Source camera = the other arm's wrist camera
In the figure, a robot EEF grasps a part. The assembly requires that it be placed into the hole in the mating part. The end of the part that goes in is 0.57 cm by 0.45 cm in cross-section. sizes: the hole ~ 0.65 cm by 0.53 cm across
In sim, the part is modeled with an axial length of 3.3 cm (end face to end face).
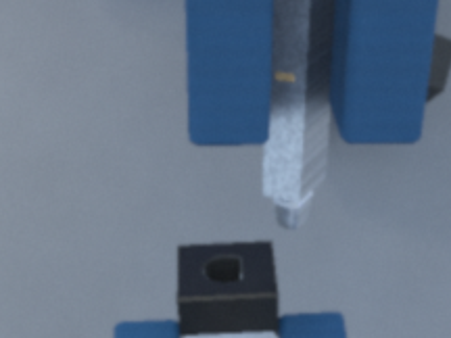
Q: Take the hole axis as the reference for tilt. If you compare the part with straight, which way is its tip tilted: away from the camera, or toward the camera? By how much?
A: Toward the camera, 5 degrees
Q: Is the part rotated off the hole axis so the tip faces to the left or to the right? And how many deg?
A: 2° left
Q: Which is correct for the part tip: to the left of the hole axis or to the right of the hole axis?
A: Right
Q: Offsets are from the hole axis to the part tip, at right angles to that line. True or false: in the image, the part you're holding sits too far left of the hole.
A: False
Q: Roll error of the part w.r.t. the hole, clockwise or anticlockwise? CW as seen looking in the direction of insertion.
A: Clockwise
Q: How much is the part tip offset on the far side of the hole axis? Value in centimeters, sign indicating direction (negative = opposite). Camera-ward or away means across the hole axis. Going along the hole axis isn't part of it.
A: 0.1
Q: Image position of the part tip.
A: (293, 222)
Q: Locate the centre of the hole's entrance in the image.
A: (226, 268)
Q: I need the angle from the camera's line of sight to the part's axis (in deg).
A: 63
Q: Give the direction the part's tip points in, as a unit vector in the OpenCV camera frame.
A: [0.00, 0.80, 0.60]
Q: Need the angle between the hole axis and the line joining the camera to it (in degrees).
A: 56
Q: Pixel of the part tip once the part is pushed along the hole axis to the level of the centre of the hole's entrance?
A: (292, 263)
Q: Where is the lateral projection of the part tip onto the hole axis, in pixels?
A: (224, 227)
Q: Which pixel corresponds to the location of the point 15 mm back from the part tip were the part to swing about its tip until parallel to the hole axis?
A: (293, 121)
